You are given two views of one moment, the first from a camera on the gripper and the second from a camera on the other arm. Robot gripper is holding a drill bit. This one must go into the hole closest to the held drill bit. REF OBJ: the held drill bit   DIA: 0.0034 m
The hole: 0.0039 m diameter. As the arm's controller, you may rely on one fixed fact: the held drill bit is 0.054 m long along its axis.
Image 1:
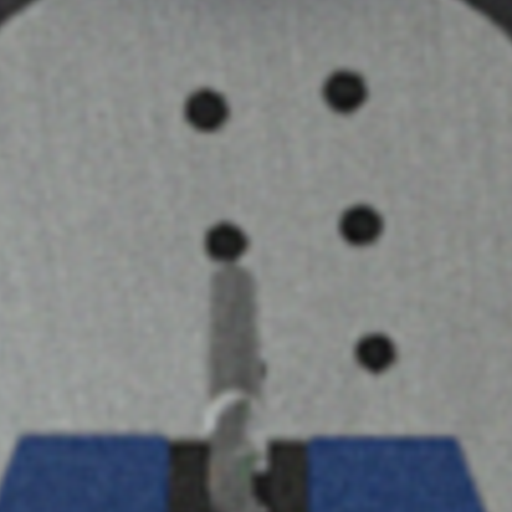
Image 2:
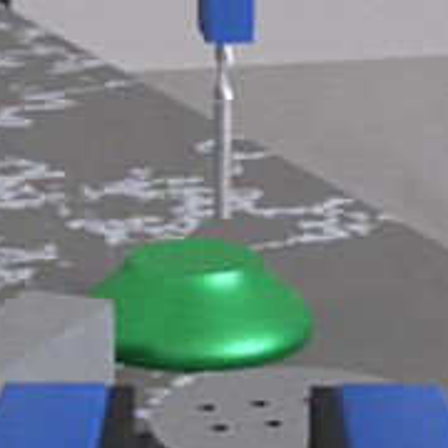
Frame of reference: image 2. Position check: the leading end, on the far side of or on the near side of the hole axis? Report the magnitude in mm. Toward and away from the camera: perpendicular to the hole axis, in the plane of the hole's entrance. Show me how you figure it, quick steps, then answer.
Image 2: leading end at [222, 218], hole at [218, 427]
Image 1: leading end at [232, 287], hole at [206, 111]
Let g be the gap along the axis, d the offset away from image 2's camera, and s the offset to the right in image 2
s ≈ 0.3 mm
In image 2 it looks 42.6 mm out along the axis: 0.92 g + 0.38 d = 42.6
In image 1 it looks 2.7 mm across the axis (right is positive): 1.0 d - 0.01 s = 2.7
Solving: g = 45.2 mm, d = 2.7 mm
Answer: far side, 2.7 mm

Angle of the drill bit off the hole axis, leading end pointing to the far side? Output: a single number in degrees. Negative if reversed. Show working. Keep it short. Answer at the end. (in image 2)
If it were straight, the drill bit would be seen about 75° from end-on
It's seen about 76° from end-on
Its tail end leans 76 - 75 = 1° to the far side, so its leading end points to the near side
Answer: -1
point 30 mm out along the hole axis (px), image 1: [198, 214]
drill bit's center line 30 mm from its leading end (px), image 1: [236, 461]
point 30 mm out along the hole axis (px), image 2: [219, 293]
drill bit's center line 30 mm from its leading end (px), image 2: [223, 69]
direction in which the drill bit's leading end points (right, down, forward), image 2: [-0.01, 0.93, 0.38]
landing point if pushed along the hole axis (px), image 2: [219, 422]
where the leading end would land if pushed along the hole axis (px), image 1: [238, 117]
